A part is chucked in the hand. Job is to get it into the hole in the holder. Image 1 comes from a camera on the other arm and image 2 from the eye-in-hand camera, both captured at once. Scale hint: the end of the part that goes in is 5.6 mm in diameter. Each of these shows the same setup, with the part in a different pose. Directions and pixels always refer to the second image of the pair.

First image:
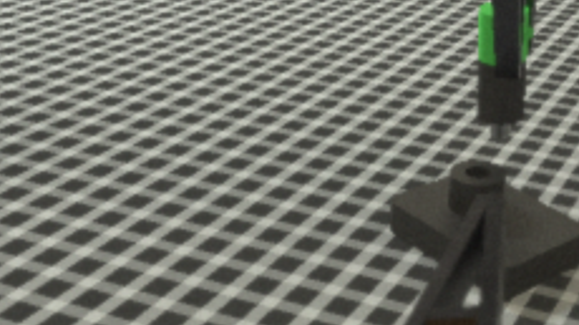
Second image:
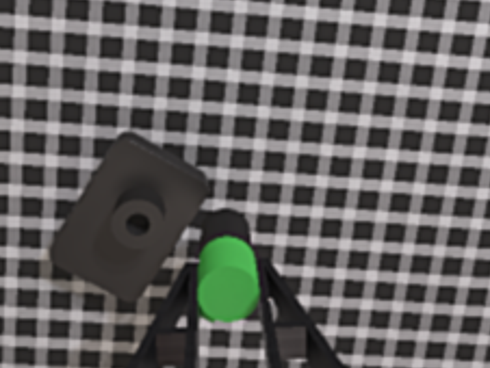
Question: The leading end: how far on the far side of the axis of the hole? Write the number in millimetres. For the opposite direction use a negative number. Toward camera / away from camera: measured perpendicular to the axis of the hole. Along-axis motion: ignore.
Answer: -1
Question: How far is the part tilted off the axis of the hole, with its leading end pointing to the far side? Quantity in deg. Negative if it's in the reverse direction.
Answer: 2
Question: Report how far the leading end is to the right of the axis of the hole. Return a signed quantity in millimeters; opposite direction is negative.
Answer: 23
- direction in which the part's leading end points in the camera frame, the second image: [-0.01, -0.18, 0.98]
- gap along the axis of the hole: 0 mm

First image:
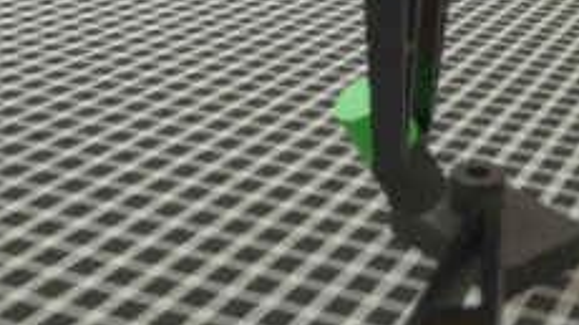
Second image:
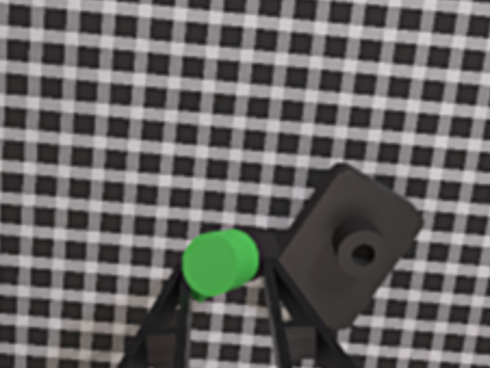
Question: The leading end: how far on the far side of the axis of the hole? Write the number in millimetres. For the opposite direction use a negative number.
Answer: -12
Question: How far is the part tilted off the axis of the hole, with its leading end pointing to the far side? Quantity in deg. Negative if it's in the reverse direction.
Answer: 28
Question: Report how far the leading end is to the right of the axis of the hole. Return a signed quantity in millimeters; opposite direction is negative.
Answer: -25
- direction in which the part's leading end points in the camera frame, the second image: [0.39, 0.18, 0.90]
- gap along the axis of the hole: 2 mm

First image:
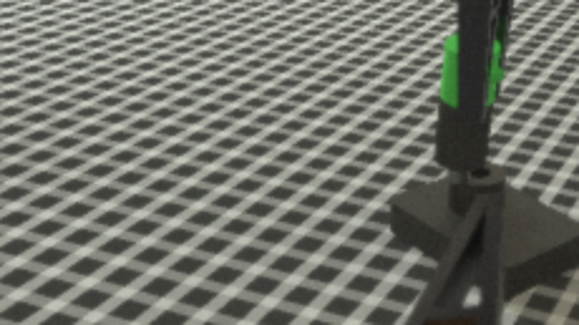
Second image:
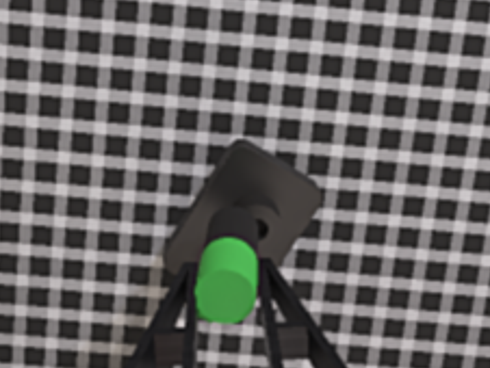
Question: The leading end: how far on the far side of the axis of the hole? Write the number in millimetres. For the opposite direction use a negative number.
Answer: -4
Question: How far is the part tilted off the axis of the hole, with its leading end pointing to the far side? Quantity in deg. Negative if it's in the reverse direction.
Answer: -3
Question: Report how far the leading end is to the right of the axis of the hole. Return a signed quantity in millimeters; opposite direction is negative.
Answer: -5
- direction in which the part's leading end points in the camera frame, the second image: [0.08, -0.22, 0.97]
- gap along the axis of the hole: 0 mm

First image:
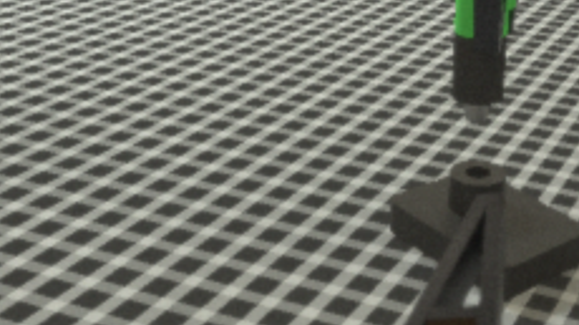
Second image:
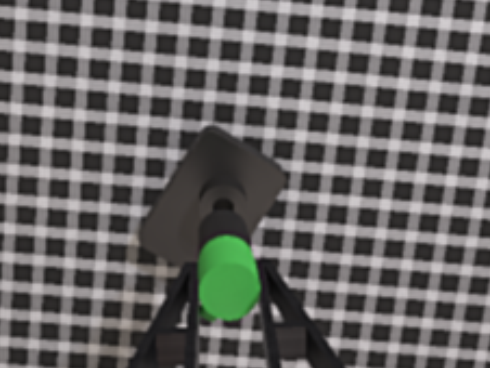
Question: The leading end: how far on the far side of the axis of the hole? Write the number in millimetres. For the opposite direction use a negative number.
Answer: -1
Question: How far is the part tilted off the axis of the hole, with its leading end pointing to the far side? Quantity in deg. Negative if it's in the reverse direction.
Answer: 1
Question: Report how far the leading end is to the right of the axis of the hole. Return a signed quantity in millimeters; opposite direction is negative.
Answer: -1
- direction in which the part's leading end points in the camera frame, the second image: [-0.04, -0.14, 0.99]
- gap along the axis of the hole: 13 mm

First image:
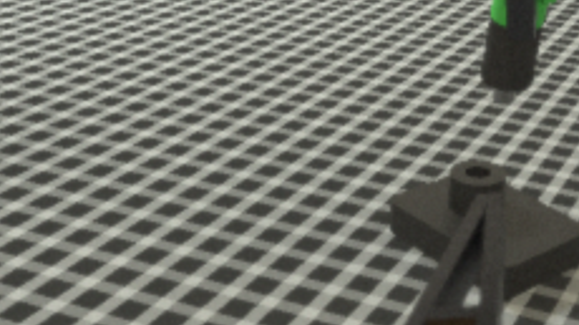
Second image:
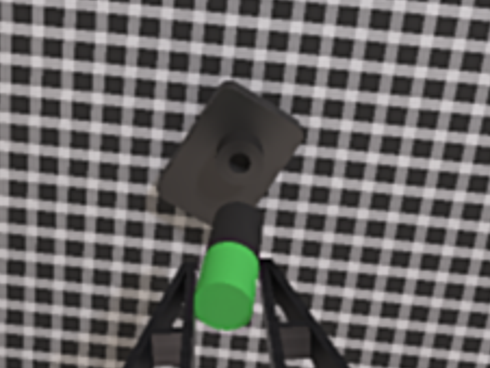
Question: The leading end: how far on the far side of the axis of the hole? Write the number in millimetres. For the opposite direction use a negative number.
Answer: 5
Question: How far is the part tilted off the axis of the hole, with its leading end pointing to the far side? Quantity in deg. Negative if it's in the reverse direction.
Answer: -7
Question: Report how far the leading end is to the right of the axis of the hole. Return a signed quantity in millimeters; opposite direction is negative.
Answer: 0
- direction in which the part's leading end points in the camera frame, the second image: [0.14, -0.36, 0.92]
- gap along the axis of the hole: 19 mm
